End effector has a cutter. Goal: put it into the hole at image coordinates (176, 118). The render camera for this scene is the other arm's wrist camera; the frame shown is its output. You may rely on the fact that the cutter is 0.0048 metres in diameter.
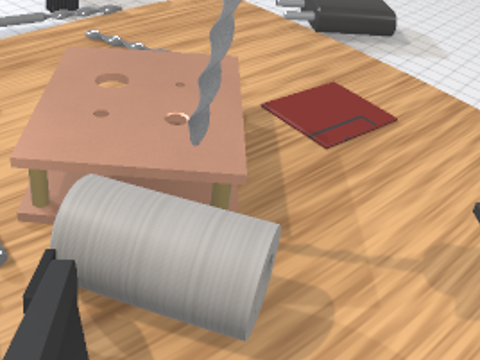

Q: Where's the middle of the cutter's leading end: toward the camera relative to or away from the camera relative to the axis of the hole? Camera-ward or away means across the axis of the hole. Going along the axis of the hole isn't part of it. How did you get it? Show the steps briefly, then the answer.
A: Leading end at [194, 138], hole at [176, 118]
Gap along the axis ≈ 11.8 mm
Pushed straight in, it lands at [191, 180]
Its miss has a component of 60.5 px toward the camera
Scale that way ≈ 2.05 px/mm
Offset = 60.5 / 2.05 = 29.5 mm
Answer: toward
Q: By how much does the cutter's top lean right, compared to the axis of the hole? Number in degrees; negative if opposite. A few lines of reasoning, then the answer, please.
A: Leading end at [194, 138]
30 mm back along its center line: [222, 31]
If it were straight, that would be at [202, 15]
The difference has a component of 19.4 px right
At about 4.92 px/mm, that's 19.4 / 4.92 = 3.9 mm
Its top leans asin(3.9 / 30) = 7° that way, so its leading end points left
Answer: 7
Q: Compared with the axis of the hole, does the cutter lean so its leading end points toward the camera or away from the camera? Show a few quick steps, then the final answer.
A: If it were straight, the cutter would be seen about 58° from end-on
It's seen about 47° from end-on
Its top leans 58 - 47 = 11° toward the camera, so its leading end points away from the camera
Answer: away
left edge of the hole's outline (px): [165, 117]
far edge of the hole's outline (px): [176, 113]
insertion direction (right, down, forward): [-0.02, 0.83, 0.55]
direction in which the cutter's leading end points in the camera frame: [-0.14, 0.69, 0.71]
